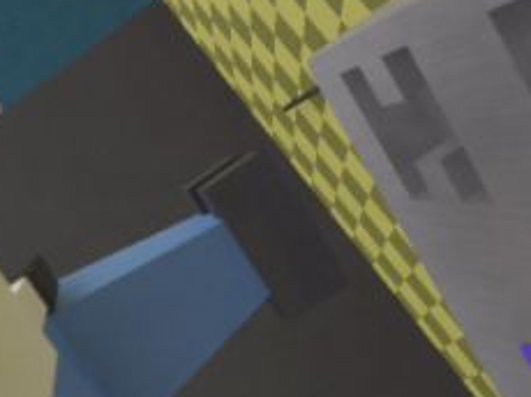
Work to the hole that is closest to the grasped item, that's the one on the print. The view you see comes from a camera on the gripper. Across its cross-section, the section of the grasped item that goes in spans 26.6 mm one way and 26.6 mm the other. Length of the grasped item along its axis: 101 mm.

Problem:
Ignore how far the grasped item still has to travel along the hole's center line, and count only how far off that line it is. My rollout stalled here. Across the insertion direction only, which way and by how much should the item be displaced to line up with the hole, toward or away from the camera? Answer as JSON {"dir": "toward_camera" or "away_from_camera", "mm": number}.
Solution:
{"dir": "toward_camera", "mm": 4.7}

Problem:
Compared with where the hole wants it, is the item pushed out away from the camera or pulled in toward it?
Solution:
Pushed out
